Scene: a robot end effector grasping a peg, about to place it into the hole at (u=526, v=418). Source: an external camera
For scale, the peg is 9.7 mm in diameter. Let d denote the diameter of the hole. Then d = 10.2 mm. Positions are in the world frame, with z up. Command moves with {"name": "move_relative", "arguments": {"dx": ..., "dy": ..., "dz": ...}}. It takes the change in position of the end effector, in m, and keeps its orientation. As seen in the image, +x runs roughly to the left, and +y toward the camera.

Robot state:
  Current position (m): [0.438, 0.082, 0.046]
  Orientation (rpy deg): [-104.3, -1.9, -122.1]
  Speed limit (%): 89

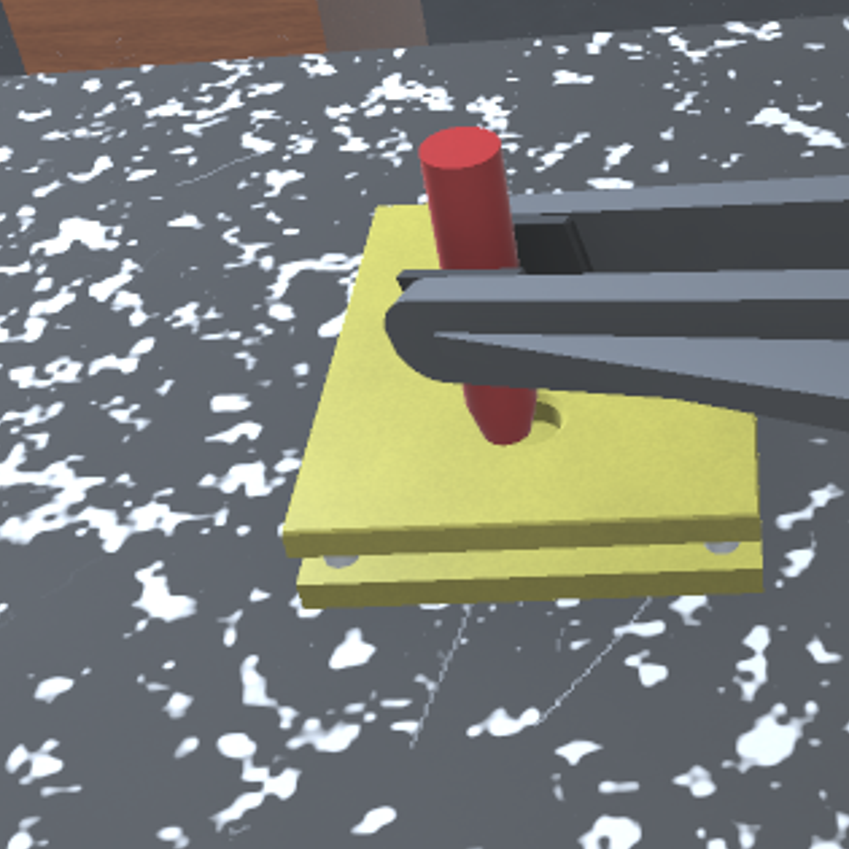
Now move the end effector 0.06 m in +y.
{"name": "move_relative", "arguments": {"dx": 0.000, "dy": 0.060, "dz": 0.000}}
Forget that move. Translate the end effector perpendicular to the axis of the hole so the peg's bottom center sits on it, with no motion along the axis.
{"name": "move_relative", "arguments": {"dx": -0.002, "dy": -0.013, "dz": 0.000}}
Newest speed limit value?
89%
